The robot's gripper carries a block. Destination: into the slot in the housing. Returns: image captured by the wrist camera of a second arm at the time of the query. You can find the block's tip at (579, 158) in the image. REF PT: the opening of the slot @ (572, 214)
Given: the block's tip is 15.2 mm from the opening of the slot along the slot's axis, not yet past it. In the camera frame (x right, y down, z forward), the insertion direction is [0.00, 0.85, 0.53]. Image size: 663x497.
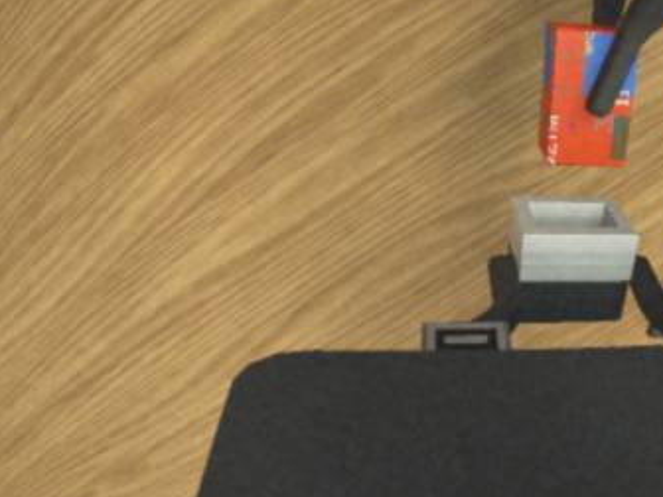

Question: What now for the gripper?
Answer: It's lined up and straight, so guide it straight in.

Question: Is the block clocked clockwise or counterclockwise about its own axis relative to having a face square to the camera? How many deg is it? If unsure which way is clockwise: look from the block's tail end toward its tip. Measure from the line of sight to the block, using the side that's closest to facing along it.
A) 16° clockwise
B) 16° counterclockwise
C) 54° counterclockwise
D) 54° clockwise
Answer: B
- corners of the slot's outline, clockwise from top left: (528, 202), (604, 203), (620, 228), (537, 227)
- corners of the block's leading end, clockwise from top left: (540, 149), (607, 151), (620, 167), (548, 165)
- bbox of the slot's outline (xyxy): [528, 202, 620, 228]
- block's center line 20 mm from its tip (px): (588, 76)
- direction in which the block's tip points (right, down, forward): [0.00, 0.85, 0.53]
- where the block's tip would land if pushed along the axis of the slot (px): (572, 214)
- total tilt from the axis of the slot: 0°
